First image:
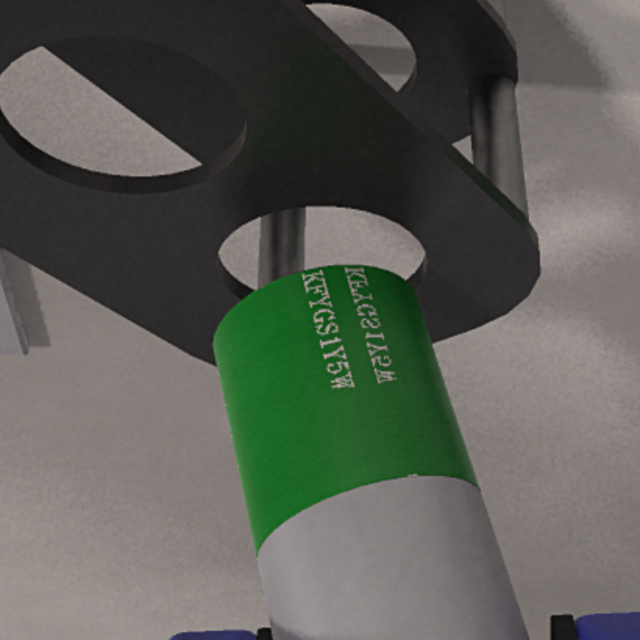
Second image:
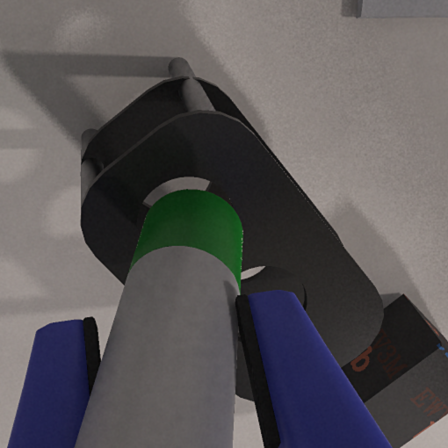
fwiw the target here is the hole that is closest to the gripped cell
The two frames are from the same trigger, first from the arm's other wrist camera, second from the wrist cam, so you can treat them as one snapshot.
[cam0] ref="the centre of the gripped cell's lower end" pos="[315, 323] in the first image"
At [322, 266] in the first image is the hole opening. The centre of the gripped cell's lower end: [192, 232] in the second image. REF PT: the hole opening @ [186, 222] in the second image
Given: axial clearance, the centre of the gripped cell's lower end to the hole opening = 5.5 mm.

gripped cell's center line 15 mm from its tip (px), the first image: [357, 477]
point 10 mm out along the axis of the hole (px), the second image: [193, 247]
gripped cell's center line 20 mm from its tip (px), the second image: [181, 295]
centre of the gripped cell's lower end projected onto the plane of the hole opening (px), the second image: [188, 219]
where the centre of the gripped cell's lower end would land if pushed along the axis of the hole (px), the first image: [316, 270]
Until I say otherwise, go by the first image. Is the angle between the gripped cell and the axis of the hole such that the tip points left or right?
left
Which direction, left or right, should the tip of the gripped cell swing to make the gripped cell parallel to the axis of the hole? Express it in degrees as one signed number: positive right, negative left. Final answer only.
13
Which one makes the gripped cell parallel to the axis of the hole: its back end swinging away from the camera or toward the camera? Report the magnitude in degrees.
2° away
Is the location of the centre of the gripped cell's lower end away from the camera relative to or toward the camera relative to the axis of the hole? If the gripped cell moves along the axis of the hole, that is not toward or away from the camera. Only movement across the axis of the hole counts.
away
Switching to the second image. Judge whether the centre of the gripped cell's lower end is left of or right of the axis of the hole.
right
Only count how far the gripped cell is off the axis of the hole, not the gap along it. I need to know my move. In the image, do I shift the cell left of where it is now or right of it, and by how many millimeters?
Left of it, 1 mm
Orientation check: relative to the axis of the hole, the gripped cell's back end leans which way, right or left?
left
